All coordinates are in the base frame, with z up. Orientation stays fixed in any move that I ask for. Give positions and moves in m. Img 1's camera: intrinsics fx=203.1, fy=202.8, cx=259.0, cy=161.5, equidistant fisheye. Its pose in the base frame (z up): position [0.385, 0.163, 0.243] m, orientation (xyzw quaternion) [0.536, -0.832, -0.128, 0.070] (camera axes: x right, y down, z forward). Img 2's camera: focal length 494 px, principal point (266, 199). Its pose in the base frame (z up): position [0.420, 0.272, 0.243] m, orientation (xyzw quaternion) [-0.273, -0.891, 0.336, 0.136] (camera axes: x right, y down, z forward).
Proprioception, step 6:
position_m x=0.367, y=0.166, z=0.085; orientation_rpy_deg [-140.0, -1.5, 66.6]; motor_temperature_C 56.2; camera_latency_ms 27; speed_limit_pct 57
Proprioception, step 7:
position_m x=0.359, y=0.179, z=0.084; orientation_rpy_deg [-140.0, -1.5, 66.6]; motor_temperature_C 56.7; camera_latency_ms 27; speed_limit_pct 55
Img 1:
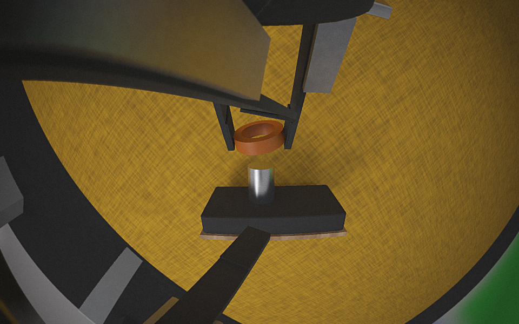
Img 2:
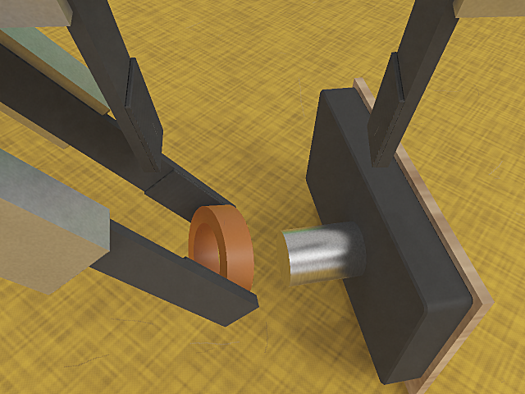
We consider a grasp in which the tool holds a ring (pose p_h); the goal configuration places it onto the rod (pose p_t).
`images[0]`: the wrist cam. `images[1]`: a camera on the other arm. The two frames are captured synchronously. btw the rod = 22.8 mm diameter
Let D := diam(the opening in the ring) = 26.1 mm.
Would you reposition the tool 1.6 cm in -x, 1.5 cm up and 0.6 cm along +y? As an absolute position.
x=0.343, y=0.185, z=0.099

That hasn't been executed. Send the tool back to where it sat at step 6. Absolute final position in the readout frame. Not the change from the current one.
x=0.367, y=0.166, z=0.085
